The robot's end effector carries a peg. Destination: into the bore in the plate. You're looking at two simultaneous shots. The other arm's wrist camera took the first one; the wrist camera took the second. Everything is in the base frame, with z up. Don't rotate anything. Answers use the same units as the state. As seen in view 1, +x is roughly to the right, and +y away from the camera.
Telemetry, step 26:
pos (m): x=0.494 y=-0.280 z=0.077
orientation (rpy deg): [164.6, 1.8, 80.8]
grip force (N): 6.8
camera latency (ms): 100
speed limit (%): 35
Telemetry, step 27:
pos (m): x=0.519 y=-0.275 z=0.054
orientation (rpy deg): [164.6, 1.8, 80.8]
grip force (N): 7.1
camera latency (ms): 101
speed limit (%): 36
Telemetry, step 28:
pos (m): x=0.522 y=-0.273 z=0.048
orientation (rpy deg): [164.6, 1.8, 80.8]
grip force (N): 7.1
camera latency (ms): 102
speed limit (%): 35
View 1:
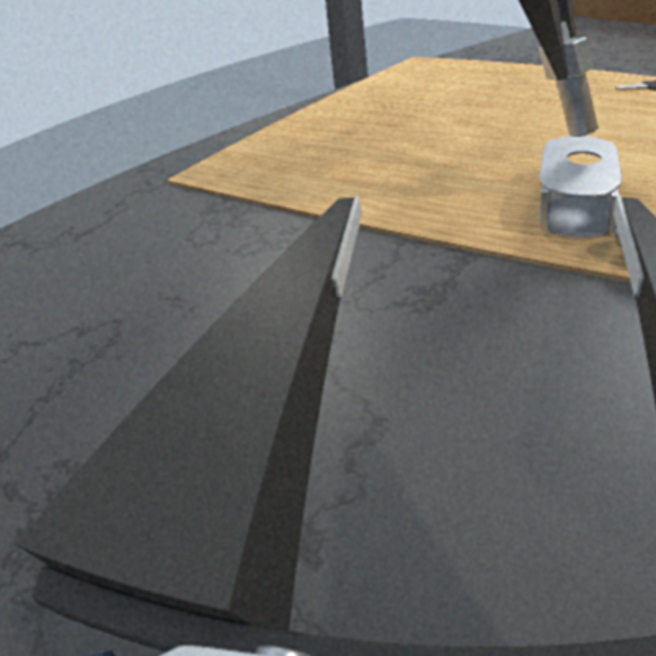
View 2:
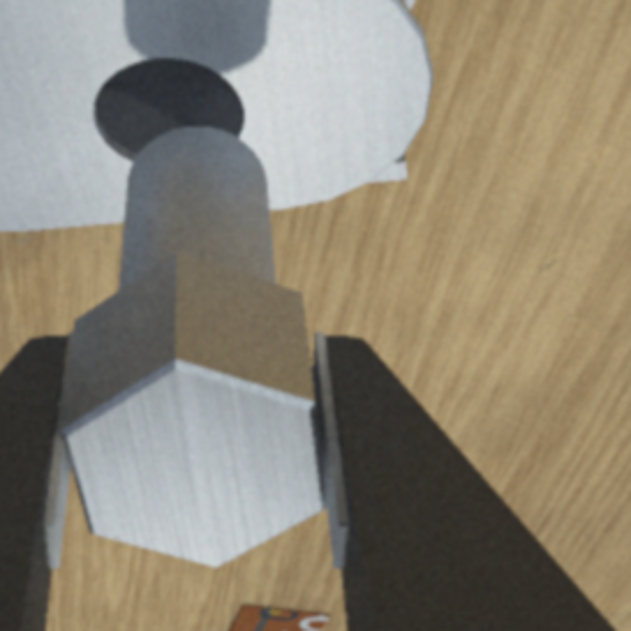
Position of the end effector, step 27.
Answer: x=0.519 y=-0.275 z=0.054
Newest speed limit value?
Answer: 35%
